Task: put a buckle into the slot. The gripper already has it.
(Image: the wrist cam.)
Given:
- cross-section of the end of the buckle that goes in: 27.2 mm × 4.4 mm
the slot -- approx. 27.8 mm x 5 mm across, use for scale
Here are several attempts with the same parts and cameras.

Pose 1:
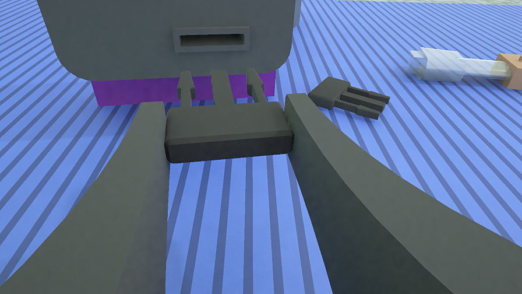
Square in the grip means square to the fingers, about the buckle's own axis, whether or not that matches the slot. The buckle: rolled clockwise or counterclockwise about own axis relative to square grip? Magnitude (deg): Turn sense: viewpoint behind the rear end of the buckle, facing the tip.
0 degrees

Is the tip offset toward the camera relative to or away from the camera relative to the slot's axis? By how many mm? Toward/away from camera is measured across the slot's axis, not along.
0 mm
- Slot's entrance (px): (212, 40)
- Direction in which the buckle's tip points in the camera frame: [-0.18, -0.59, 0.79]

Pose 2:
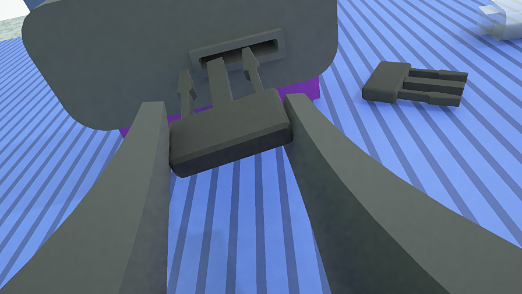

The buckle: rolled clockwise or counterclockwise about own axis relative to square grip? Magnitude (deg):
18 degrees counterclockwise
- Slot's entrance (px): (239, 55)
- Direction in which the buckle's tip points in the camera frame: [-0.19, -0.69, 0.70]

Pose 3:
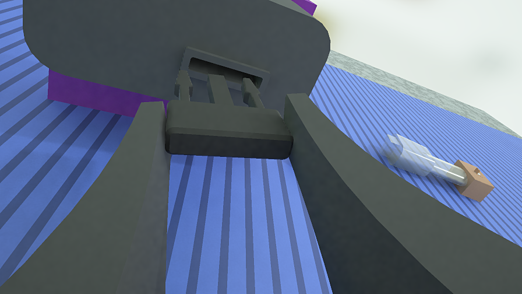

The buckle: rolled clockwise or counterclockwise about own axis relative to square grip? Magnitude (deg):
11 degrees clockwise

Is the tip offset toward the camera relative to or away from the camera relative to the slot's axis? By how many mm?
2 mm toward
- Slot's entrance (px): (226, 73)
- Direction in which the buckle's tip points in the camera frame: [-0.22, -0.54, 0.81]

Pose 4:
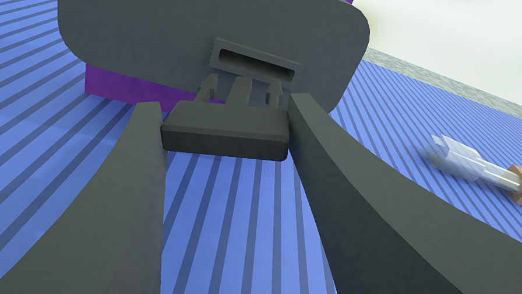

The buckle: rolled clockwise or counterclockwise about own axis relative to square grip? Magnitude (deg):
3 degrees clockwise

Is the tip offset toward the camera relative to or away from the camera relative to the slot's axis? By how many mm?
4 mm away
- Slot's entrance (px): (257, 66)
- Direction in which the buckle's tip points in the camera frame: [0.08, -0.53, 0.85]

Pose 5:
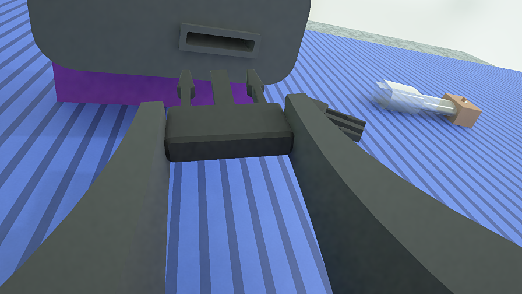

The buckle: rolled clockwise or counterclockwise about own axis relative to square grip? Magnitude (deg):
2 degrees clockwise

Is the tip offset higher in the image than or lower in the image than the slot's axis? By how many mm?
3 mm lower
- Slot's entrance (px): (221, 42)
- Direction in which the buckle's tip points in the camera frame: [-0.18, -0.59, 0.79]
